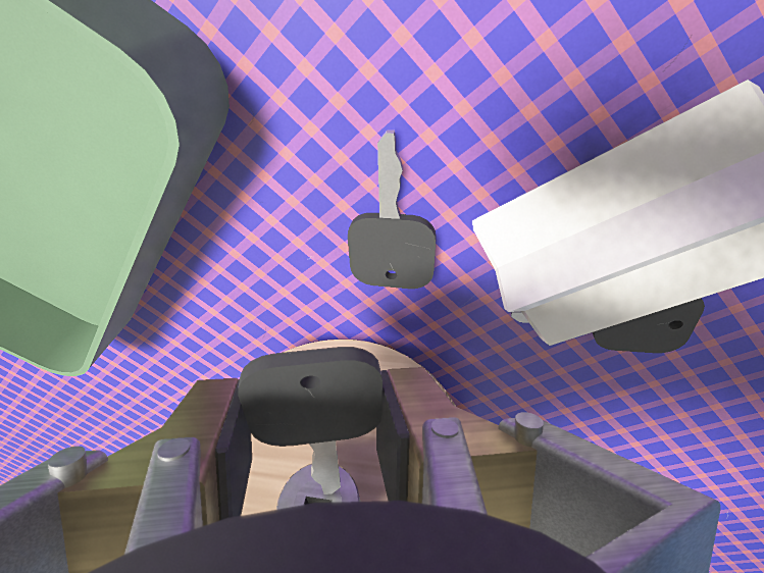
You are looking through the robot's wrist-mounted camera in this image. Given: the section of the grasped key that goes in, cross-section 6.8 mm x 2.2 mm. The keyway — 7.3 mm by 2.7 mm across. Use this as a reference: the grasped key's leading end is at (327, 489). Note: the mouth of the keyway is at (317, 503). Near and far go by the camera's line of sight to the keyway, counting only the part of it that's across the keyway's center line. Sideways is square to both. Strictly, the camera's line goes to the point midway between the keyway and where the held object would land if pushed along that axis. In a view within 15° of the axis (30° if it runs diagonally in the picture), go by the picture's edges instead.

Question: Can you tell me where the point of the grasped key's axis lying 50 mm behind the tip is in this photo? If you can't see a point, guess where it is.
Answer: (310, 373)
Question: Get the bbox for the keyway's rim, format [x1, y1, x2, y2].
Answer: [302, 496, 332, 511]
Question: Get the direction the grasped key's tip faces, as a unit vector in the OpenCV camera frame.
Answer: [0.01, 0.81, 0.58]
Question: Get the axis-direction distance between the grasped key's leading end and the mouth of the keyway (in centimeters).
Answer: 0.1 cm
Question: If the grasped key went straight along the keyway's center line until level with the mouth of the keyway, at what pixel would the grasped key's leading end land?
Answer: (328, 491)
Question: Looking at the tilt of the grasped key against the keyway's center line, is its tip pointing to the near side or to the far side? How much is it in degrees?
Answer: far side, 2 degrees
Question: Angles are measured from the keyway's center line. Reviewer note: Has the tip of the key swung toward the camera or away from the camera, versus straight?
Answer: The tip has swung 2° away from the camera.
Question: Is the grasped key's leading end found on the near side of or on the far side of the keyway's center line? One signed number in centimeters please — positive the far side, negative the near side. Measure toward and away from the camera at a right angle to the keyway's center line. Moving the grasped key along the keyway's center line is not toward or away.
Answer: 0.1
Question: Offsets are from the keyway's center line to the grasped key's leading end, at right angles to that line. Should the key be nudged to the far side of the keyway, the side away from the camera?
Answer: No
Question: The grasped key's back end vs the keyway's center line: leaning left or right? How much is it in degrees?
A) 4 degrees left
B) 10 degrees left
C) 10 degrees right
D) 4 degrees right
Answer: D
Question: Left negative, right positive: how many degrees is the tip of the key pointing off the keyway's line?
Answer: -4°
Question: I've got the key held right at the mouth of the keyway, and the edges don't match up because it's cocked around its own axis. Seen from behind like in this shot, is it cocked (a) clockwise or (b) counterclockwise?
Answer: b
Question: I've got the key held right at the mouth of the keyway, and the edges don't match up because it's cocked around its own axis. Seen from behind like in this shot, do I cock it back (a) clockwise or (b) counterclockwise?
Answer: a
